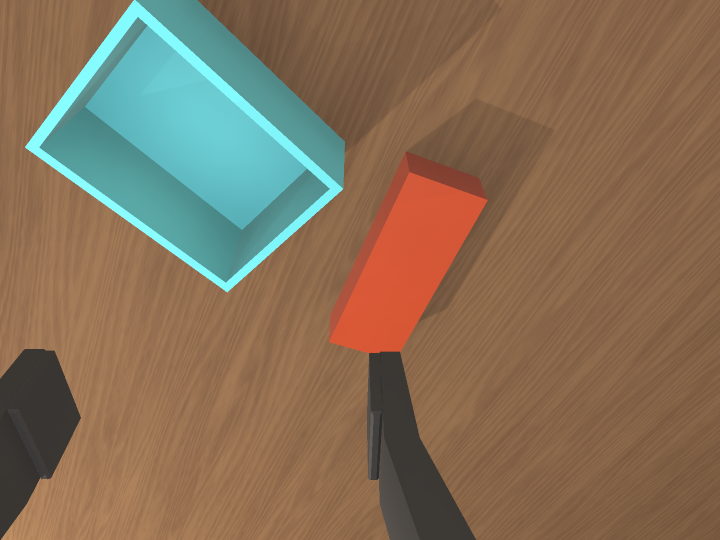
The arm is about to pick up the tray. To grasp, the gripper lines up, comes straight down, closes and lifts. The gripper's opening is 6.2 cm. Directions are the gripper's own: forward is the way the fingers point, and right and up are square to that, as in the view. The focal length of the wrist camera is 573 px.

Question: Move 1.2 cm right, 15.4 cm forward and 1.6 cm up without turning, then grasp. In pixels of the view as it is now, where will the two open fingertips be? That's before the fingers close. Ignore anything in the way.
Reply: (239, 82) and (389, 84)

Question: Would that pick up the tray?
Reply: No.

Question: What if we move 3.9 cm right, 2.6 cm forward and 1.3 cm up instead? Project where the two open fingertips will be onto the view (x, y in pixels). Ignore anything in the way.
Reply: (268, 262) and (532, 264)
